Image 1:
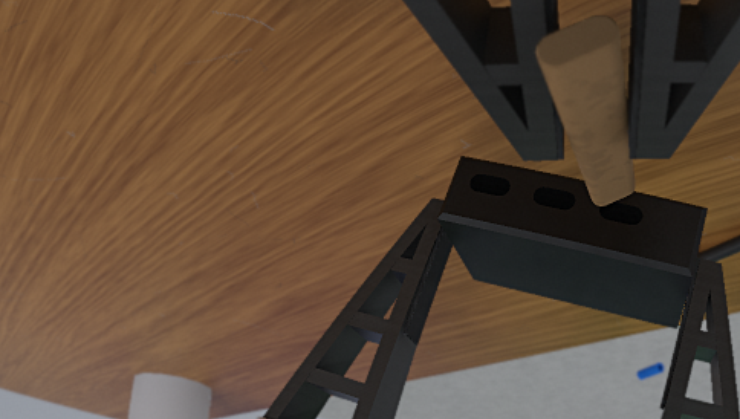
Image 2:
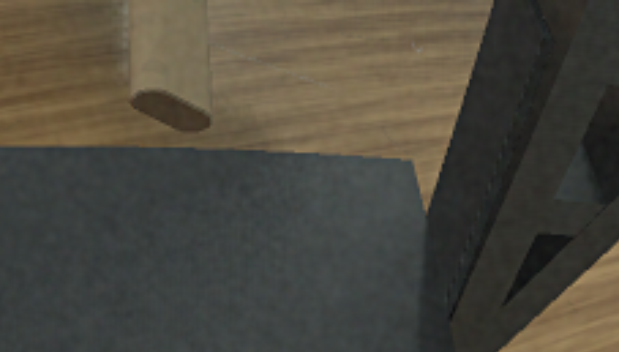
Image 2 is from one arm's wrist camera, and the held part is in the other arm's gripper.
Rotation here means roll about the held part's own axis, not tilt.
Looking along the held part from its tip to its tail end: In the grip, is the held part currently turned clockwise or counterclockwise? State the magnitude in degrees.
clockwise, 23°

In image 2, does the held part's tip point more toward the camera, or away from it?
toward

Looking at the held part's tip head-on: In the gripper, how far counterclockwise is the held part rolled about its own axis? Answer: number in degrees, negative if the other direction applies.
-23
